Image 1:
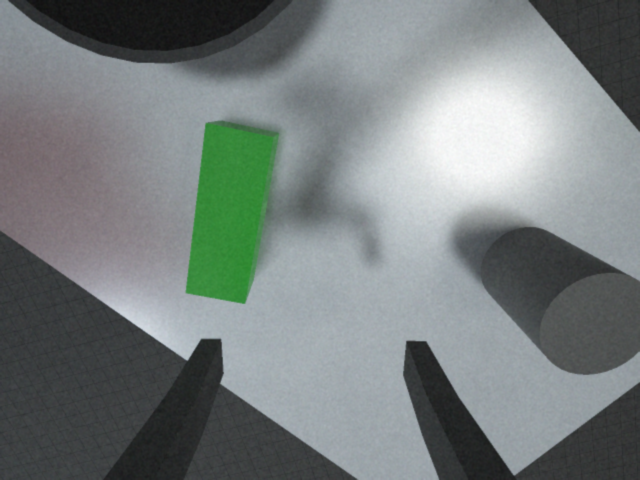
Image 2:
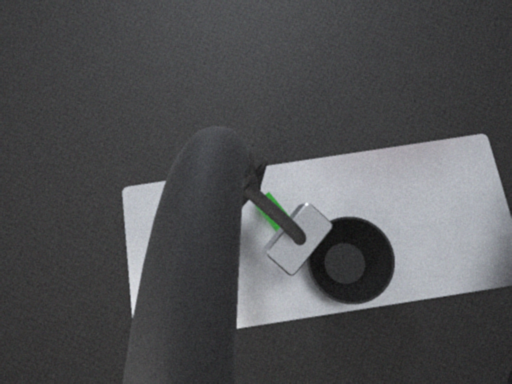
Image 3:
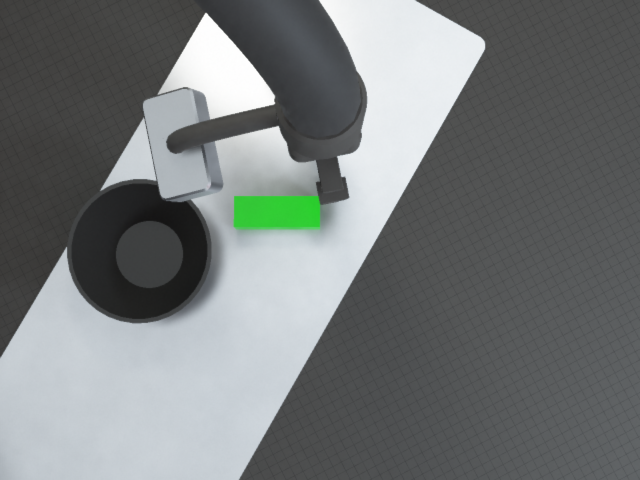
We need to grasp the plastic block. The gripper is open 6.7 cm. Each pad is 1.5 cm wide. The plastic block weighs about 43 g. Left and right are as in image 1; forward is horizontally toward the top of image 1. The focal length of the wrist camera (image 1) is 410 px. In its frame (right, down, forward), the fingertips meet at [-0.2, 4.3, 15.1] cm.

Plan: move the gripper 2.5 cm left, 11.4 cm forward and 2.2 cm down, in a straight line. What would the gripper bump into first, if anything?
The bowl

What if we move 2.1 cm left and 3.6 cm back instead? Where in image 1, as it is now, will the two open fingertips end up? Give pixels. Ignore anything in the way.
[176, 435] and [345, 437]

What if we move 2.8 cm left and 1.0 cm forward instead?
[141, 332] and [328, 334]
